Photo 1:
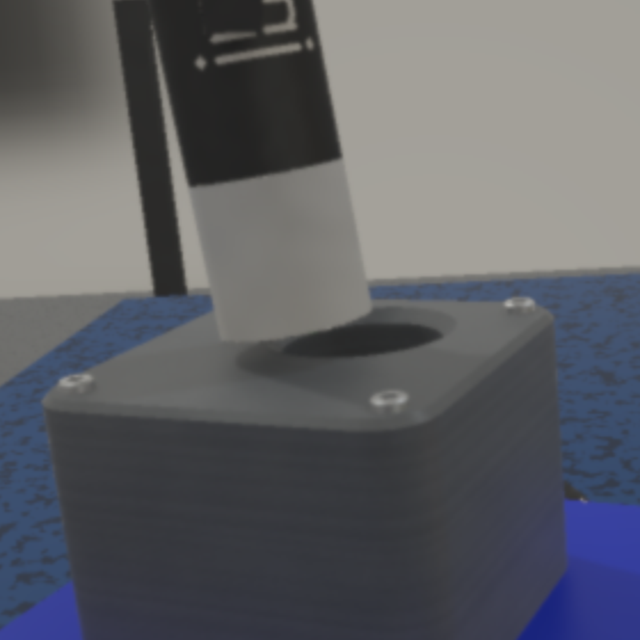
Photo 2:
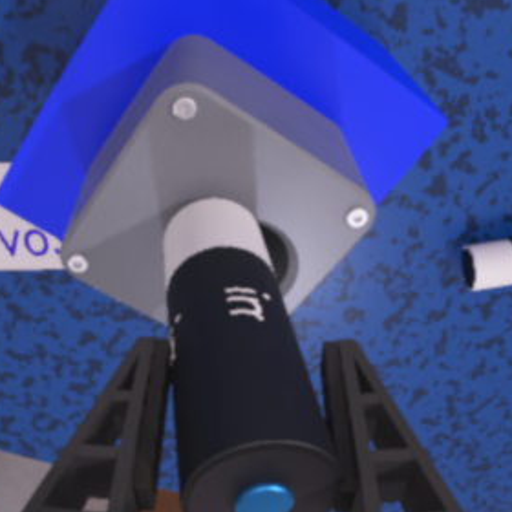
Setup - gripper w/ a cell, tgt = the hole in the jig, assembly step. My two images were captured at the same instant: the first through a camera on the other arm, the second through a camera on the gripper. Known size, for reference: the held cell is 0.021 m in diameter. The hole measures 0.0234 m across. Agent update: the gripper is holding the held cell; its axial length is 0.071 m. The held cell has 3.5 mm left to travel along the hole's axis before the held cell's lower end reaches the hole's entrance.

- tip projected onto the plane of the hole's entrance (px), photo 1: (299, 349)
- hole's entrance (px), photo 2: (239, 268)
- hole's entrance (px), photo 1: (361, 330)
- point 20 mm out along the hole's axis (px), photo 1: (348, 191)
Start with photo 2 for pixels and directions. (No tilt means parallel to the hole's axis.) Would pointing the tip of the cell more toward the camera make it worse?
No
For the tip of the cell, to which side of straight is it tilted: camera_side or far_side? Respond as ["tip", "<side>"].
["tip", "far_side"]
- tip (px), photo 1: (297, 324)
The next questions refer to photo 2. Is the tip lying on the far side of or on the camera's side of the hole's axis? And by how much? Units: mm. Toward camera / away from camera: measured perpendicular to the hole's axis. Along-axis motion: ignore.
9.7 mm to the camera's side
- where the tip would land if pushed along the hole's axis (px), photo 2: (212, 233)
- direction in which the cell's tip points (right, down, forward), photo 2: [-0.12, -0.38, 0.91]
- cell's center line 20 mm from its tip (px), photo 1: (267, 179)
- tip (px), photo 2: (212, 242)
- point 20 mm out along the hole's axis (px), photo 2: (243, 325)
